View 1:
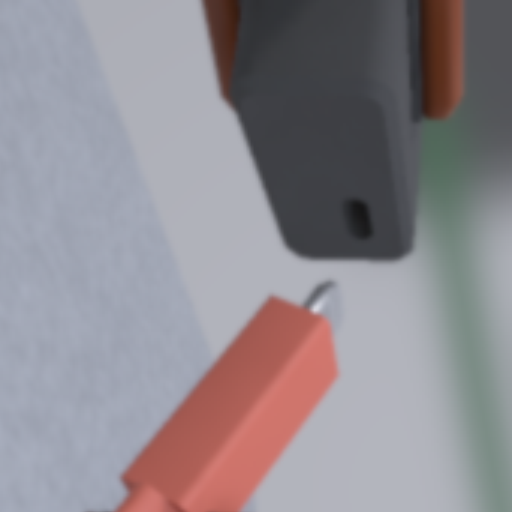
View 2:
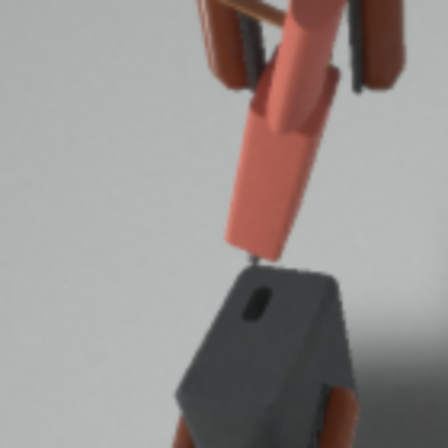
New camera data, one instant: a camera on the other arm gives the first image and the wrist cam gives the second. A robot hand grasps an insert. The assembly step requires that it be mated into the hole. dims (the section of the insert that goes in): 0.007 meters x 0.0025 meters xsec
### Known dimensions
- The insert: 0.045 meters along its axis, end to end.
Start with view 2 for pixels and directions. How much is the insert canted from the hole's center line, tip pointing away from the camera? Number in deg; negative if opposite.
22
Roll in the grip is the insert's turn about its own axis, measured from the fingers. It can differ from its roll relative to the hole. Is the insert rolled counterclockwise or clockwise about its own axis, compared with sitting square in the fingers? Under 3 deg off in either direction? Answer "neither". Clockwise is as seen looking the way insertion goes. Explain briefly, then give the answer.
Across its tip, its midline runs from [249, 245] to [263, 251]
Square in the fingers, that would run from [249, 247] to [263, 249]
So it's rolled about 13° clockwise
So: Clockwise
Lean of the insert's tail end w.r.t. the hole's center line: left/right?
Right
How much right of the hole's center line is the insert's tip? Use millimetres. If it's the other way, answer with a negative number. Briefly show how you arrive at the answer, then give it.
Tip at [256, 248], hole at [257, 304]
Gap along the axis ≈ 9.7 mm
Pushed straight in, it lands at [270, 302]
Its miss has a component of 13.1 px right
Scale that way ≈ 7.0 px/mm
Offset = 13.1 / 7.0 = 1.9 mm
So: 1.9
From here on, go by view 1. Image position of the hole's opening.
[357, 219]
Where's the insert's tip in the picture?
[335, 298]
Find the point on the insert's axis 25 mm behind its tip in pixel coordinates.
[202, 470]
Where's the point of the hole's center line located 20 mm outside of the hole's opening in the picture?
[342, 380]
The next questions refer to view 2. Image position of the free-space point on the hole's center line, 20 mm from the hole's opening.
[225, 185]
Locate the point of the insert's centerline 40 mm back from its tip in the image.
[313, 21]
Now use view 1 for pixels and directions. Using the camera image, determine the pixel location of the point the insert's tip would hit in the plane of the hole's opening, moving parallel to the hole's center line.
[343, 223]
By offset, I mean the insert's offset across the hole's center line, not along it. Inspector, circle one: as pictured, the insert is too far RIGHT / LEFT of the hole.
Left
